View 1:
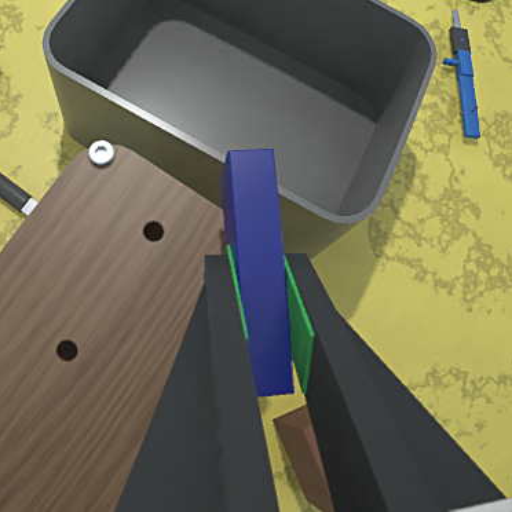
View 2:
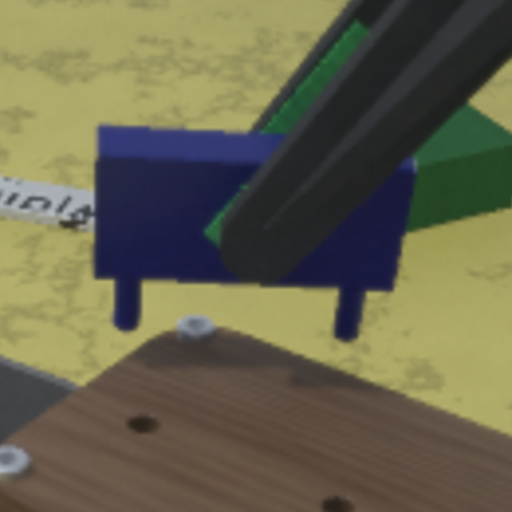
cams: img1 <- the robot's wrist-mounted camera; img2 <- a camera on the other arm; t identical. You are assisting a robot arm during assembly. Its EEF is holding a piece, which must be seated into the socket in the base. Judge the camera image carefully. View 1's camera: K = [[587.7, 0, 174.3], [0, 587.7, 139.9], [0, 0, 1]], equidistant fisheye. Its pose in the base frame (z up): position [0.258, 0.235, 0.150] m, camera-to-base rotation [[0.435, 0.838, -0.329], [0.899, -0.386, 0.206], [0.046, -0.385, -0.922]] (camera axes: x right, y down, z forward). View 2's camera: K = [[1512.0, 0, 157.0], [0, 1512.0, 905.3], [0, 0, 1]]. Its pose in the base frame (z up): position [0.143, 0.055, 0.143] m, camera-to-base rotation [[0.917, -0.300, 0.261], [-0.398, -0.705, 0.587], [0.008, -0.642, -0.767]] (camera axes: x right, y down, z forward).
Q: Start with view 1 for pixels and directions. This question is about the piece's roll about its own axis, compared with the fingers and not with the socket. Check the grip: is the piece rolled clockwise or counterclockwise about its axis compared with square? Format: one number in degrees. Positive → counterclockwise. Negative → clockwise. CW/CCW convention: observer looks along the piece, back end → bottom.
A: 3

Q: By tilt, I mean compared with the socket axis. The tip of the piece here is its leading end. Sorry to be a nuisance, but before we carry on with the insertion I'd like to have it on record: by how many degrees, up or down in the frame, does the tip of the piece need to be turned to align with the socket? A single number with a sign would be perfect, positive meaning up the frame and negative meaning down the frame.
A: -3°

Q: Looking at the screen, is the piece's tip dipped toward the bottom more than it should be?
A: No

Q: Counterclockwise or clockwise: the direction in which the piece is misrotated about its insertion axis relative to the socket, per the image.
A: counterclockwise

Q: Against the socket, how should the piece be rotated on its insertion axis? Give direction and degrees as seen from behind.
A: Clockwise 37°

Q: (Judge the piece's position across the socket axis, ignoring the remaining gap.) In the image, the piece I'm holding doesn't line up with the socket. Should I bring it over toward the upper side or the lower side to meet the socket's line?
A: lower

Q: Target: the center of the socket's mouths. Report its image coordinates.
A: (110, 290)

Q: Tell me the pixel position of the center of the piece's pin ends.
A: (243, 285)

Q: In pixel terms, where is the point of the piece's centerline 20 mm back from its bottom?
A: (254, 276)

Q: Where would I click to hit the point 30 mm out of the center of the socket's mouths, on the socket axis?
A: (101, 269)

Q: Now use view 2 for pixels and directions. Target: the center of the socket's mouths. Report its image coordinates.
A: (238, 463)

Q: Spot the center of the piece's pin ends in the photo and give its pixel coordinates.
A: (236, 331)

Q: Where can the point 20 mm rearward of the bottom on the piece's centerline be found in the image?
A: (248, 215)

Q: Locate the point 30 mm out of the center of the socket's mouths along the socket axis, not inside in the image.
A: (248, 276)

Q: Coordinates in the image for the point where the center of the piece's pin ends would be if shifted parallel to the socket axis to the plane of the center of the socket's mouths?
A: (234, 354)

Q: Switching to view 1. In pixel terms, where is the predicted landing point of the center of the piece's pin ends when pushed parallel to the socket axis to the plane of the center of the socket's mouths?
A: (240, 288)

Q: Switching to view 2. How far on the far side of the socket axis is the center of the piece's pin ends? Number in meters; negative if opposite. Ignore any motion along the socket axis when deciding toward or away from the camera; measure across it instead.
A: 0.0315

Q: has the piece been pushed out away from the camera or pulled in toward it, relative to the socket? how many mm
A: pushed out away from the camera, 31.5 mm

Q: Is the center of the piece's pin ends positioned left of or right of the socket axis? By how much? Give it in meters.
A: 0.0015 m left

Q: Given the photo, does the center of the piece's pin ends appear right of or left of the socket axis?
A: left

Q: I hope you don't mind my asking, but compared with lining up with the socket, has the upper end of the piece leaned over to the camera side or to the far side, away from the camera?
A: Camera side
